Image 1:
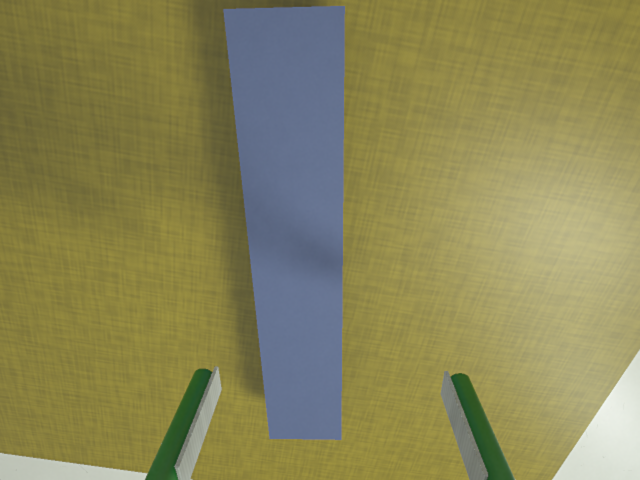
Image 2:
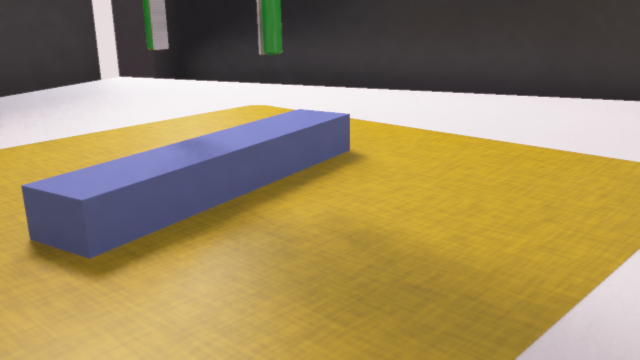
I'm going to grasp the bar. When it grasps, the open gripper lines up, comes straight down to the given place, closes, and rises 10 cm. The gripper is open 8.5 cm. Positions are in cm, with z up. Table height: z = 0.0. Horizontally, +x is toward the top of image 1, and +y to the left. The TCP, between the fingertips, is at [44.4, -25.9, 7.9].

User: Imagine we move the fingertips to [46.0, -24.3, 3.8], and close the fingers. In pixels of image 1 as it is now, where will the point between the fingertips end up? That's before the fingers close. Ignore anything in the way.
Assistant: [296, 287]

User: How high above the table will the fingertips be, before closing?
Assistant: 3.8 cm

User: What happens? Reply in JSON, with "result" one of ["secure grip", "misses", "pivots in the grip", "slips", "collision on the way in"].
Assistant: {"result": "misses"}
